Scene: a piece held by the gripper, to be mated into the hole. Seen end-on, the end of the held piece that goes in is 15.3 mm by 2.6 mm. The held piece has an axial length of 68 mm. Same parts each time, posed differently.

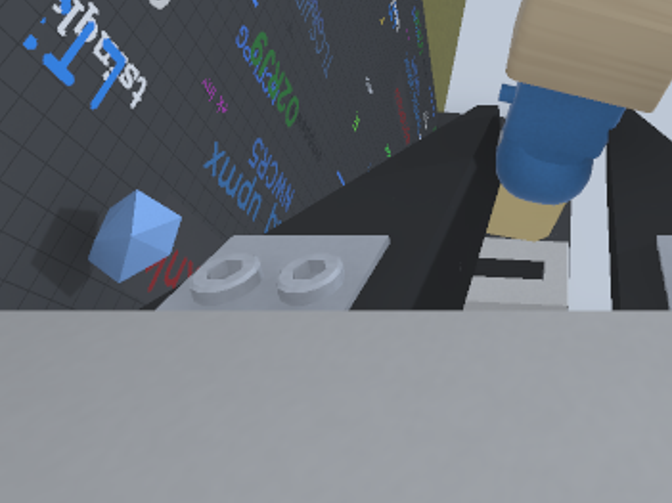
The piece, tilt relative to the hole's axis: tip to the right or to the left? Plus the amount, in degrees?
left, 10°
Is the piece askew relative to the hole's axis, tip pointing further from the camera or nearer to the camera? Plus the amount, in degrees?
further, 2°
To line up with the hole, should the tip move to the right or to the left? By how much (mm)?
0 mm
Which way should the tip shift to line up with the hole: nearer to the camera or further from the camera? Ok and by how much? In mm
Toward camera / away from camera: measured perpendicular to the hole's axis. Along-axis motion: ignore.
nearer, 2 mm
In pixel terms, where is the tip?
(510, 233)

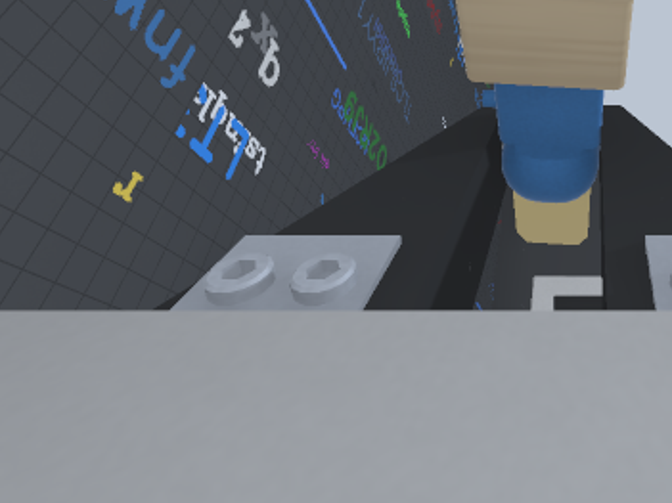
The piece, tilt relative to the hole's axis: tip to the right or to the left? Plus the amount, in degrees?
left, 2°
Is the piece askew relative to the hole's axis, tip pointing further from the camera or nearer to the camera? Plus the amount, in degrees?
further, 1°
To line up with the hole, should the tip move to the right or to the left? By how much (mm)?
right, 8 mm
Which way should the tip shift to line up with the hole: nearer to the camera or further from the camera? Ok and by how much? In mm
0 mm
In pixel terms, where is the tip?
(553, 239)

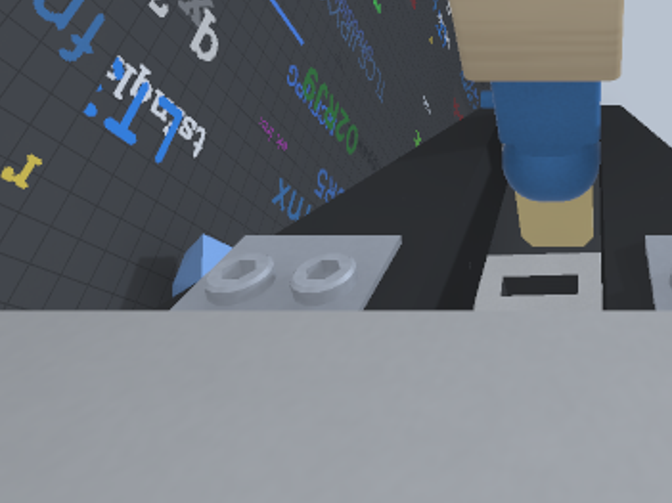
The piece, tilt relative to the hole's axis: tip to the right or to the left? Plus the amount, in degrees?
left, 1°
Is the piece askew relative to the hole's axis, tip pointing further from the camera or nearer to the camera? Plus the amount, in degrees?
nearer, 2°
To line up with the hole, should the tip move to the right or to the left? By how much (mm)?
left, 5 mm
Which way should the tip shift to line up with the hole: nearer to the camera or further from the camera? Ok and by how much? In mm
nearer, 3 mm
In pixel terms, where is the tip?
(558, 242)

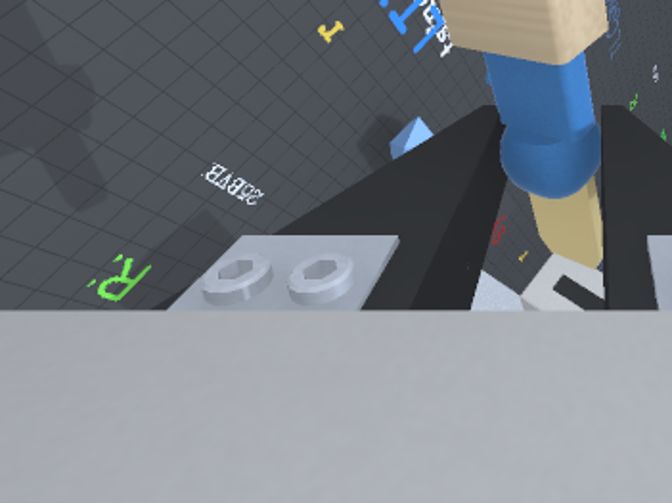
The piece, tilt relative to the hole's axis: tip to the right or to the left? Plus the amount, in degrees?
right, 3°
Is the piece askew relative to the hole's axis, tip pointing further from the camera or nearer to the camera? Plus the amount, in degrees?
nearer, 15°
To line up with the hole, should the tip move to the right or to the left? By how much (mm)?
right, 1 mm
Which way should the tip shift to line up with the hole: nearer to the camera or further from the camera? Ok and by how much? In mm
further, 1 mm
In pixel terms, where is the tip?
(575, 257)

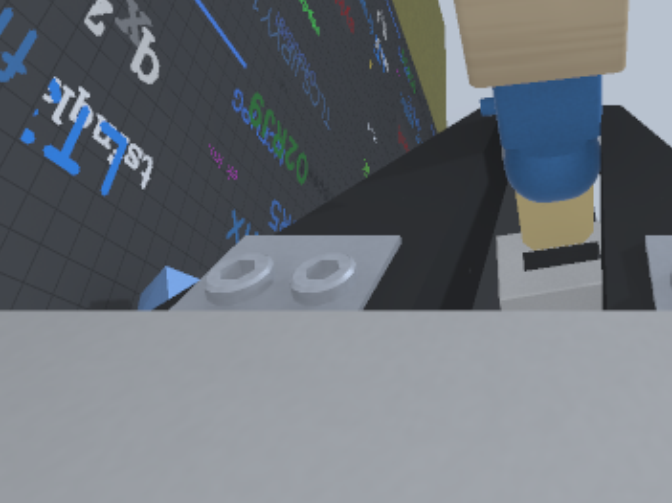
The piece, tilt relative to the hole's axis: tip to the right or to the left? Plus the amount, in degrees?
0°
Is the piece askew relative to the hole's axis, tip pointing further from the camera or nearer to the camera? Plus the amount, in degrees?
0°
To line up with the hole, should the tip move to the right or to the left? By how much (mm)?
right, 1 mm
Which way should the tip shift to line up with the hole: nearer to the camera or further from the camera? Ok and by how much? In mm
0 mm
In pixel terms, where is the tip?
(558, 243)

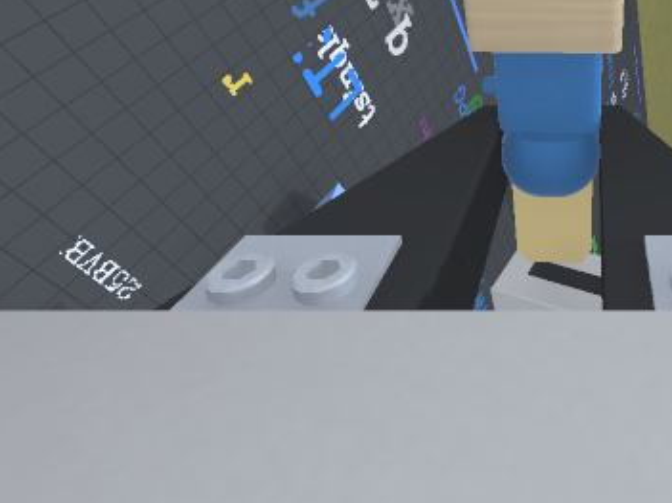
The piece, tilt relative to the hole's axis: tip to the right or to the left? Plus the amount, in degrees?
left, 3°
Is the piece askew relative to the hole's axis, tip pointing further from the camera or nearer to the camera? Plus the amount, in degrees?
further, 1°
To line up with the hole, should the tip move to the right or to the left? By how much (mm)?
right, 2 mm
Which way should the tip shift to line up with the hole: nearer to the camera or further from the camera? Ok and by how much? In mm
nearer, 1 mm
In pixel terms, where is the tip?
(555, 259)

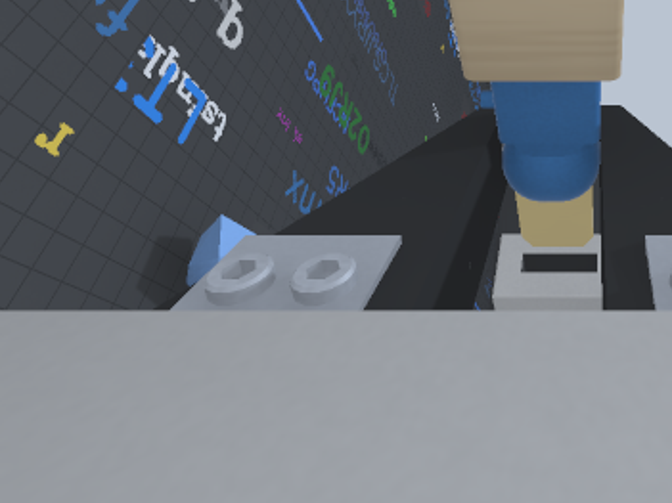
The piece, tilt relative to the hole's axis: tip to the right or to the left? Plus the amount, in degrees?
0°
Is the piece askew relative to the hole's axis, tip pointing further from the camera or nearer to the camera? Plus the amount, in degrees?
0°
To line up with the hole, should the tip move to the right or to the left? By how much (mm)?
0 mm
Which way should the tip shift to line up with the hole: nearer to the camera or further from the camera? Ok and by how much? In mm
0 mm
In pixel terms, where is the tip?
(558, 242)

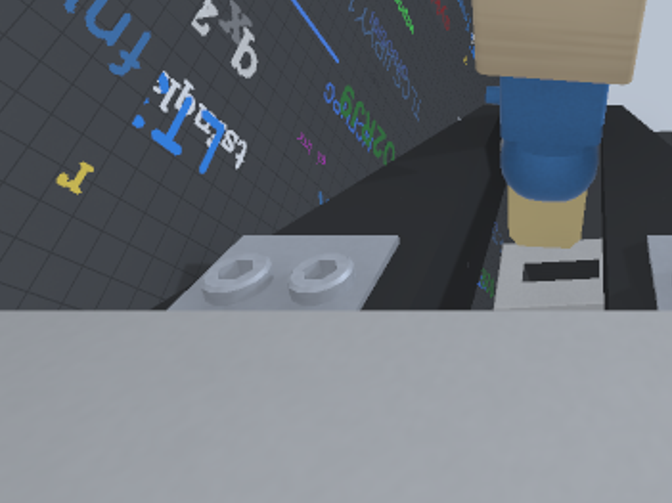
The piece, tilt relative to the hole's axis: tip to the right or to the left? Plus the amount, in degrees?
left, 11°
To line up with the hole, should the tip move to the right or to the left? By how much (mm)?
right, 2 mm
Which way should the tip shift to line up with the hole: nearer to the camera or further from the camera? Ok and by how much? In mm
nearer, 3 mm
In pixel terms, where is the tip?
(544, 243)
